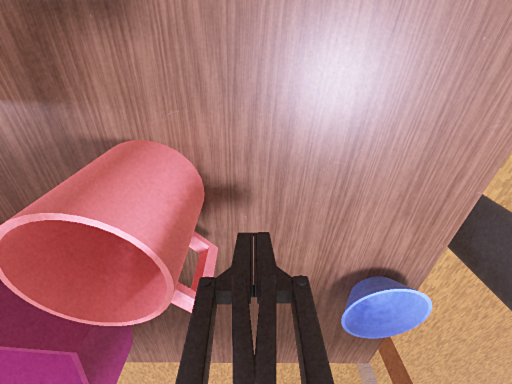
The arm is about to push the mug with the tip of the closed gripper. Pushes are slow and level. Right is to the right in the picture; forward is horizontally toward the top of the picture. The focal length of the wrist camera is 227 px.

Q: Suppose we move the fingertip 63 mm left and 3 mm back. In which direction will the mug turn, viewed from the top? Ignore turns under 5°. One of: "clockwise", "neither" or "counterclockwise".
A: neither

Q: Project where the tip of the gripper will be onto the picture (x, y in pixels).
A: (149, 243)

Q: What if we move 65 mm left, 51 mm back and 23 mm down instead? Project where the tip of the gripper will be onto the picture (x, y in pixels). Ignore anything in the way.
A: (172, 266)

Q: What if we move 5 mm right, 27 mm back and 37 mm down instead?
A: (259, 231)
